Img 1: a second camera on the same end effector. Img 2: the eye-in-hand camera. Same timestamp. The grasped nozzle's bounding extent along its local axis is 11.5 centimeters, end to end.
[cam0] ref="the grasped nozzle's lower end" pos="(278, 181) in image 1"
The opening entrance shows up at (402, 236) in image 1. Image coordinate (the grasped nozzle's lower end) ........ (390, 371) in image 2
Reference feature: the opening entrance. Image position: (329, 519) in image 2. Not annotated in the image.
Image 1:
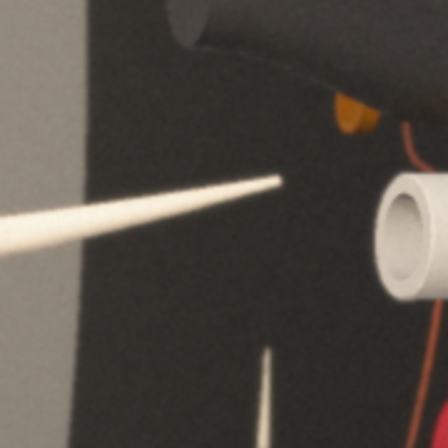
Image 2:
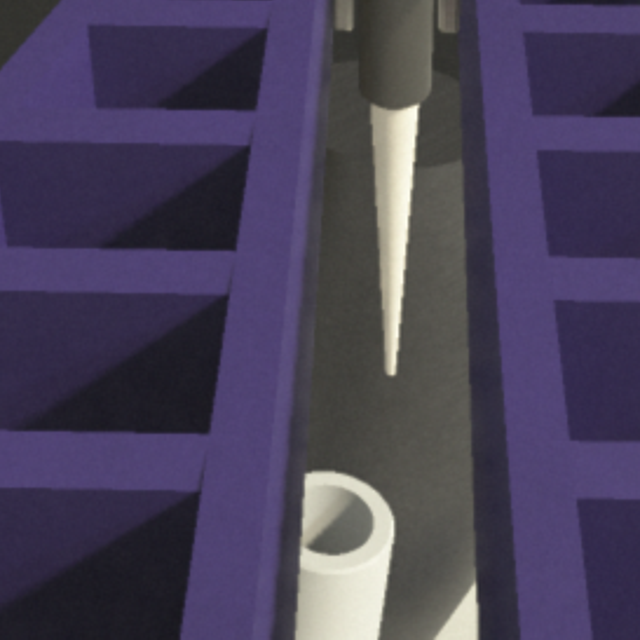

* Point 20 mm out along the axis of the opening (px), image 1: (279, 237)
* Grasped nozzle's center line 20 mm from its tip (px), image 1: (148, 209)
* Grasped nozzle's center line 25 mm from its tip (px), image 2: (392, 235)
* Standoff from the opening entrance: 2.0 cm
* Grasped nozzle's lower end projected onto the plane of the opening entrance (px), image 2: (372, 495)
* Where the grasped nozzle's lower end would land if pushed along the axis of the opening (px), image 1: (402, 182)

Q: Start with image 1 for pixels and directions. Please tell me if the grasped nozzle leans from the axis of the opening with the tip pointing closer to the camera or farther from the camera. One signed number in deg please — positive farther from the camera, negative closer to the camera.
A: 6

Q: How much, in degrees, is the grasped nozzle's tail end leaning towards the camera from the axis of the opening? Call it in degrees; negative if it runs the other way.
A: 6

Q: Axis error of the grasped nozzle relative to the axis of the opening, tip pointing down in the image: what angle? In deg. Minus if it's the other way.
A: -12

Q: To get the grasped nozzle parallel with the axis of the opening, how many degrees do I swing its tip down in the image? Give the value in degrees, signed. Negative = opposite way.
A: 12

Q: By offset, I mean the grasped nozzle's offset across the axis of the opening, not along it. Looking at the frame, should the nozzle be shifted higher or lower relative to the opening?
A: Lower

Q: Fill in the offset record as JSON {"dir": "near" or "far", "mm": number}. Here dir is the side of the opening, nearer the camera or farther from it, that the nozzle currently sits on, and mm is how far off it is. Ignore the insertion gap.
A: {"dir": "far", "mm": 1}

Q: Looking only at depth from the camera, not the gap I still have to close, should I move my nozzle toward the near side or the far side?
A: Toward the near side.

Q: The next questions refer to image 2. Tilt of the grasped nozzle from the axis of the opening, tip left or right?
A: Right

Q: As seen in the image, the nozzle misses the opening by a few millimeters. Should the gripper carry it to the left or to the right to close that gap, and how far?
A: To the left, 5 mm

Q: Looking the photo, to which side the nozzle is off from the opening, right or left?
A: Right
